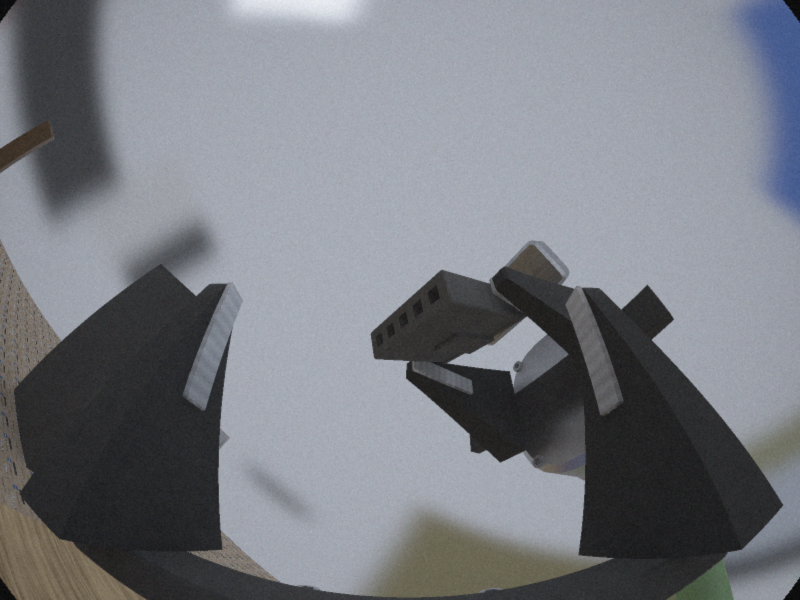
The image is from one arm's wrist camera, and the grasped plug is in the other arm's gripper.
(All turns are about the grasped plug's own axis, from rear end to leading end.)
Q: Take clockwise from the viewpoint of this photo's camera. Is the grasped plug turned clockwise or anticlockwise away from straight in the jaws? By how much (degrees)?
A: clockwise, 12 degrees
